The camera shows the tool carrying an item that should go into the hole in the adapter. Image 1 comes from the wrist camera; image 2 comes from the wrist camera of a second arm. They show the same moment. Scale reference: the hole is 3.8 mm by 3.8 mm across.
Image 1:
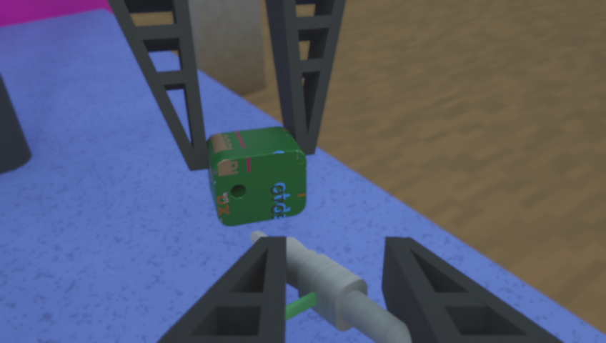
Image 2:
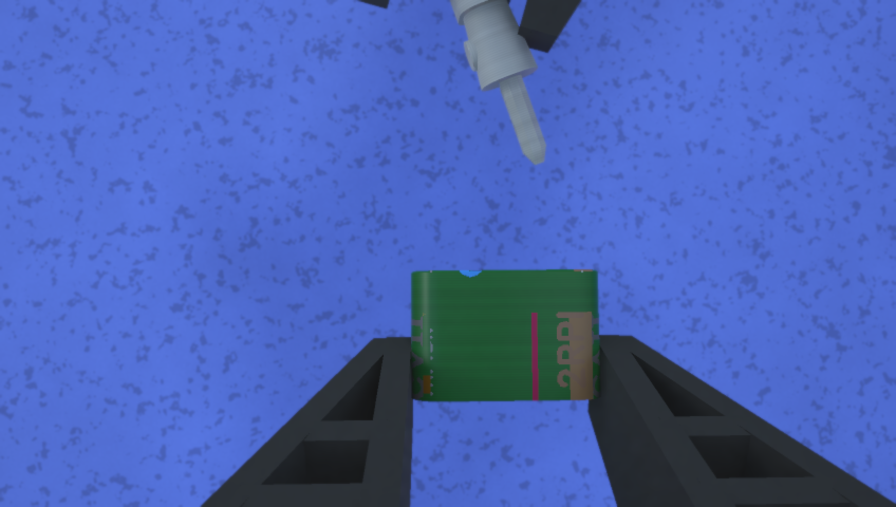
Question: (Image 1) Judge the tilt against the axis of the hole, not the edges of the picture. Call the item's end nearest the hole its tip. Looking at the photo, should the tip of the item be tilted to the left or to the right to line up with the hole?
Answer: To the right.
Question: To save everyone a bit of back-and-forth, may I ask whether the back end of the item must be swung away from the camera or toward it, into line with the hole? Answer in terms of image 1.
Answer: Away
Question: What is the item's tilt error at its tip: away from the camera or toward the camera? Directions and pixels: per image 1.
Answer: The tip is off by 2° away from the camera.
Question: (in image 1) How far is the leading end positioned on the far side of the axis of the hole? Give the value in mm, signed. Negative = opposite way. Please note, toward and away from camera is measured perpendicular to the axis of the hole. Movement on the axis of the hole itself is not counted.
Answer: 2.5
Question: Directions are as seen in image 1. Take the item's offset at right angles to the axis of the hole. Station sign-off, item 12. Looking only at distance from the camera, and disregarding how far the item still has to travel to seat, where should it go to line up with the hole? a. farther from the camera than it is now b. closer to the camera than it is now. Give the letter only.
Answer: b
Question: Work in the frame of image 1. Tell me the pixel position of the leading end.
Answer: [252, 234]
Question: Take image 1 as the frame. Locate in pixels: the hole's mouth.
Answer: [238, 191]
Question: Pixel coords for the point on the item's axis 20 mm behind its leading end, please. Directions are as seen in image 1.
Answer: [305, 272]
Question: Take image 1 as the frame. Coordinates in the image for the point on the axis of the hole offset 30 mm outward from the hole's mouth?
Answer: [265, 265]
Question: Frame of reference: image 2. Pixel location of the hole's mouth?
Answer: [545, 272]
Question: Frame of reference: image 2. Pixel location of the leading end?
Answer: [539, 163]
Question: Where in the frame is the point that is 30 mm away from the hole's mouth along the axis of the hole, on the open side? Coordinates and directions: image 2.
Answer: [541, 56]
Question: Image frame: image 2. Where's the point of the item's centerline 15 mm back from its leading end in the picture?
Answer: [503, 62]
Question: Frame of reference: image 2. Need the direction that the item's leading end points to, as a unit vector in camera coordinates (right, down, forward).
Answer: [0.35, 0.94, 0.07]
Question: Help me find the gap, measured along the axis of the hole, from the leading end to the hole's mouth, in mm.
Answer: 15.5
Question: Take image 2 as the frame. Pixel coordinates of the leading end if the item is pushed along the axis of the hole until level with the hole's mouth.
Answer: [541, 272]
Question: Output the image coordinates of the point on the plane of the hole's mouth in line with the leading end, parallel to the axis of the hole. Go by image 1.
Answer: [239, 199]
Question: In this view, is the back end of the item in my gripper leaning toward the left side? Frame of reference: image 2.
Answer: Yes
